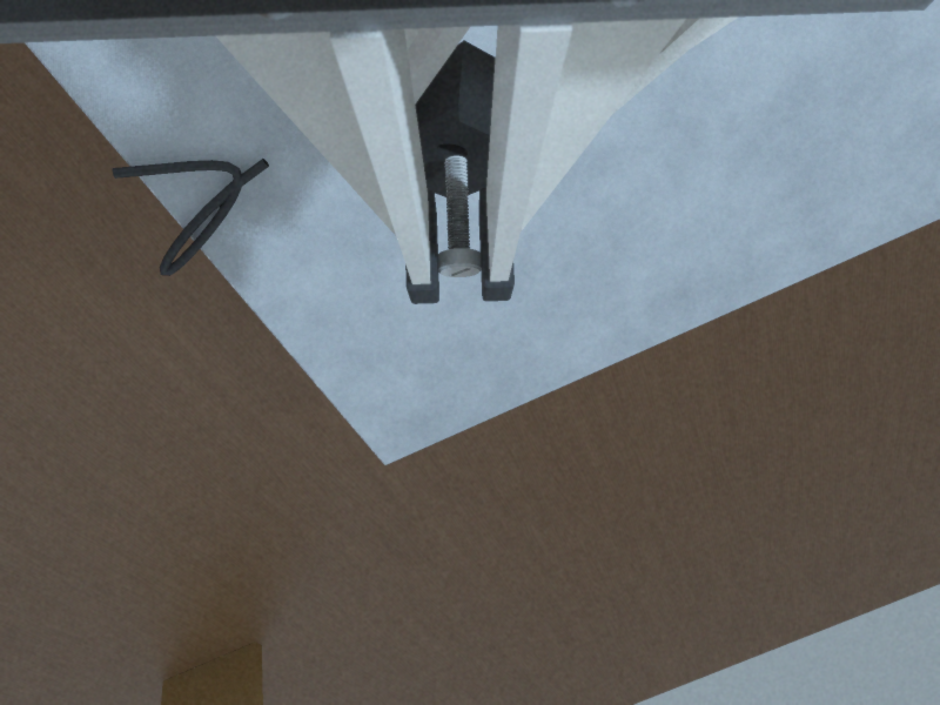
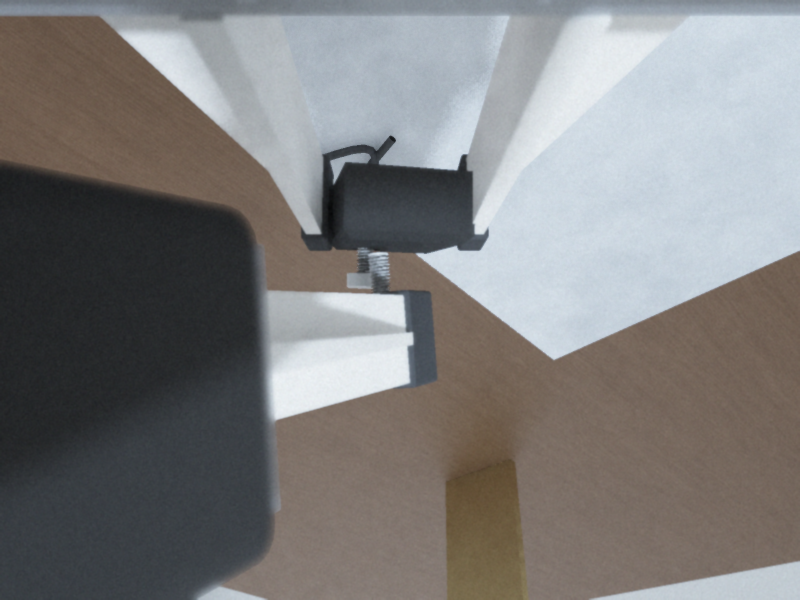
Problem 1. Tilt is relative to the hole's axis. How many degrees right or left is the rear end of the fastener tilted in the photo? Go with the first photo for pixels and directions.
7° right.
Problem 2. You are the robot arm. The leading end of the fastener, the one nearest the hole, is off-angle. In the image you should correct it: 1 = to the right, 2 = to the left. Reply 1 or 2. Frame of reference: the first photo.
1
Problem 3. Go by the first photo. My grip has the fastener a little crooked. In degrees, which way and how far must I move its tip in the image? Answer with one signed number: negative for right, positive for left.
-7°
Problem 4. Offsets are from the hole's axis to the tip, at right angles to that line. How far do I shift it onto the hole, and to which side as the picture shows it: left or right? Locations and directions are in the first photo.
1.6 mm to the left
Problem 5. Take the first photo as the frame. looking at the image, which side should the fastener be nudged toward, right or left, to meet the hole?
left
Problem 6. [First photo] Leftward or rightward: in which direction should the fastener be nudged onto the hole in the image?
Leftward
